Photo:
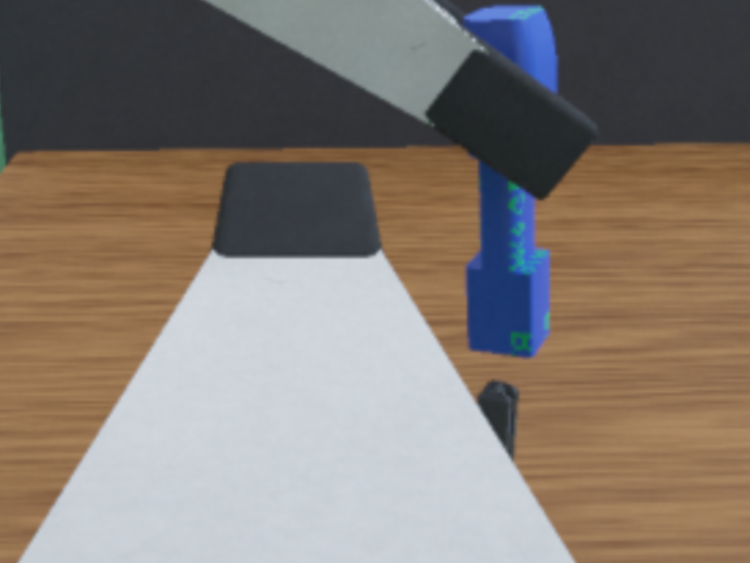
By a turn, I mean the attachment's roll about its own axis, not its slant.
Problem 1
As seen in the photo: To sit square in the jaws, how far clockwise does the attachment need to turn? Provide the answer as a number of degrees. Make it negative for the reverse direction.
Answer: -28
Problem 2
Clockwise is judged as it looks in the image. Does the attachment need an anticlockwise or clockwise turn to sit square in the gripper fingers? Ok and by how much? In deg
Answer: 28 deg anticlockwise
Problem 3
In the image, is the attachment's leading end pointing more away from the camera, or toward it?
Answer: away
